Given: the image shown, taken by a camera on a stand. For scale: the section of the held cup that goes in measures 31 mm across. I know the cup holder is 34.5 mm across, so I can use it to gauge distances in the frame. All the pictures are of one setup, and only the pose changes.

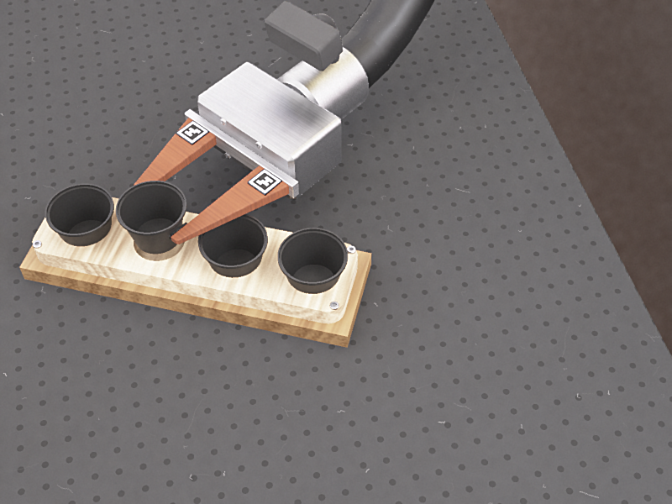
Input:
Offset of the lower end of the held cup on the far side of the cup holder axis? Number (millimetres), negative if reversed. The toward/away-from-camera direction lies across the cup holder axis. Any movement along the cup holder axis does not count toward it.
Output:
0.0
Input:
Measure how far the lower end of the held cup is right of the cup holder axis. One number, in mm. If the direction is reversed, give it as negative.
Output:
0.0
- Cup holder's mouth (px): (159, 240)
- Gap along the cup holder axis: 5.5 mm

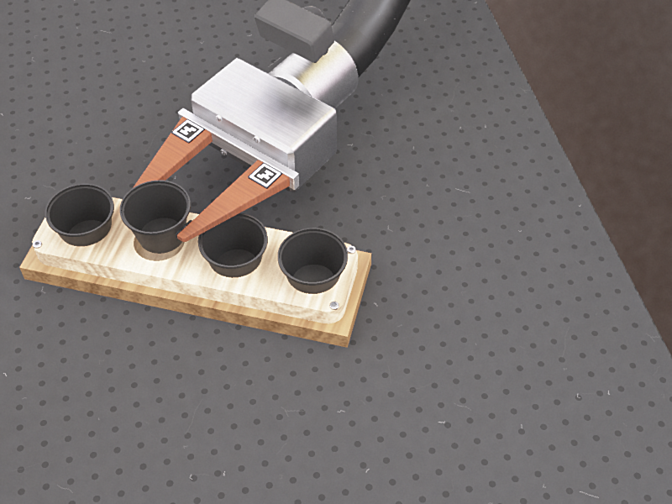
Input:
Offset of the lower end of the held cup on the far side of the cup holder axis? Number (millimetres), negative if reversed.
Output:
0.1
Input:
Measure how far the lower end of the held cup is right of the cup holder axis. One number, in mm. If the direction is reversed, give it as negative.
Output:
2.5
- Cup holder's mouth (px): (159, 240)
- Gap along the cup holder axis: 4.9 mm

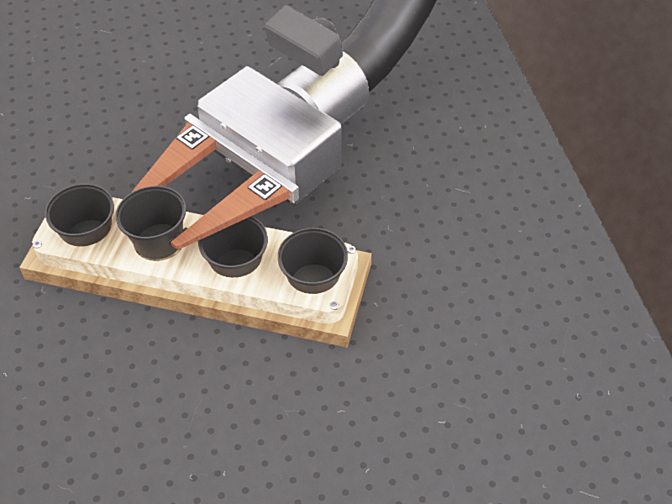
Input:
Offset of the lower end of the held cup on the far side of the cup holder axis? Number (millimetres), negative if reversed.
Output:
-3.7
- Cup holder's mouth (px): (159, 240)
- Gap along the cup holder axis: 3.9 mm

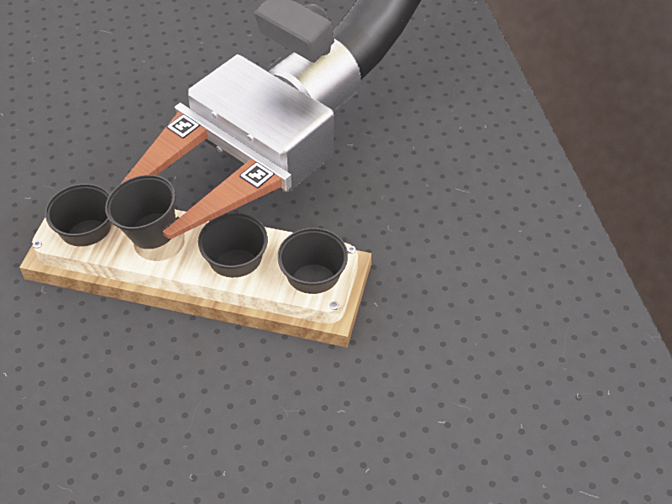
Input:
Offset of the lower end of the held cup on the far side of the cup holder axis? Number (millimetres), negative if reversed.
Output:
-2.2
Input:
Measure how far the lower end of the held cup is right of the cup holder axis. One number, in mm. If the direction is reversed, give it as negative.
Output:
-2.0
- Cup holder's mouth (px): (159, 240)
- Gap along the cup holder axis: 14.0 mm

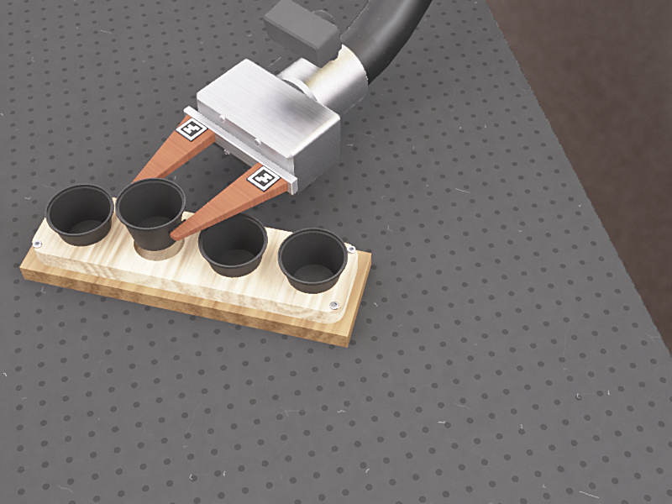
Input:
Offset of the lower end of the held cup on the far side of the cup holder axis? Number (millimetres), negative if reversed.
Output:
1.3
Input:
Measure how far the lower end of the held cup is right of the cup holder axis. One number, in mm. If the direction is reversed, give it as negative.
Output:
-0.6
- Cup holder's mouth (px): (159, 240)
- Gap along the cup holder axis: 6.7 mm
